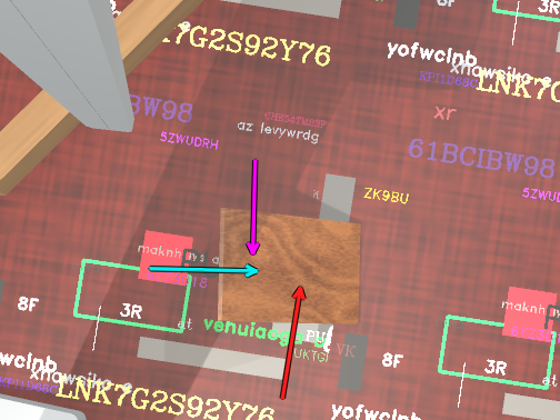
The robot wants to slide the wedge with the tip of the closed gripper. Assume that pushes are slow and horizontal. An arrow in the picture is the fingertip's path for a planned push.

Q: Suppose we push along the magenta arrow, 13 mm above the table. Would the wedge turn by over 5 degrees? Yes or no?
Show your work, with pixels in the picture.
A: The push goes from (255, 160) to (252, 252).
In the picture, it goes mostly down.
The center of mass is at (275, 270).
The push's line passes left of the center of mass.
Pushing down, left of the center of mass, turns it counterclockwise.
Answer: Yes
